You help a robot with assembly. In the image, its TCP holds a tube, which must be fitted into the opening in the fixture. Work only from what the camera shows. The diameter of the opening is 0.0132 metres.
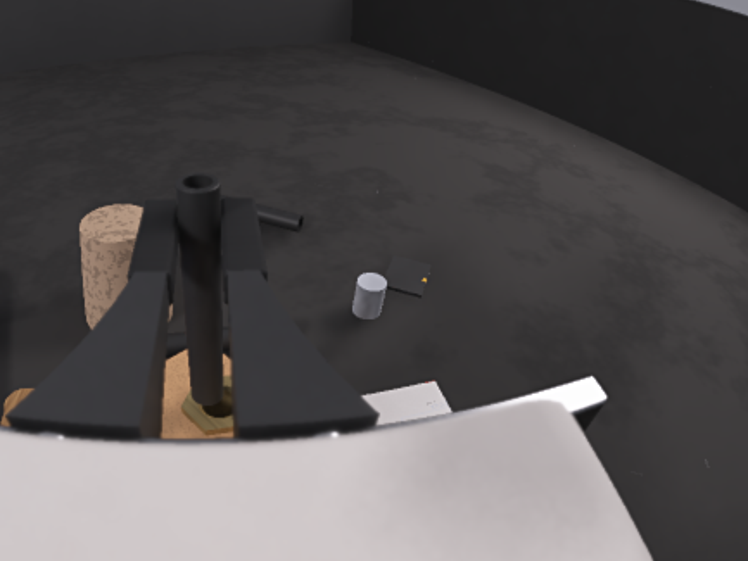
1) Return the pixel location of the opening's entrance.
(219, 401)
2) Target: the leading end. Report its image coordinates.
(207, 393)
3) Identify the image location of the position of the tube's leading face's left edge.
(191, 393)
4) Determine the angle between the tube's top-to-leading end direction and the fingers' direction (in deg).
90
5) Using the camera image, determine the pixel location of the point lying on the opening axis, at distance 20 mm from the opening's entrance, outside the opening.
(218, 365)
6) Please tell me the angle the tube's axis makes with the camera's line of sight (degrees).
39
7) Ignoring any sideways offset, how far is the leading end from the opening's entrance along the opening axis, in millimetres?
5.8 mm
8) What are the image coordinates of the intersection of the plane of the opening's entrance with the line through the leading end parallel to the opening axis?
(207, 403)
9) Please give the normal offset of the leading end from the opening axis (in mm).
4.2
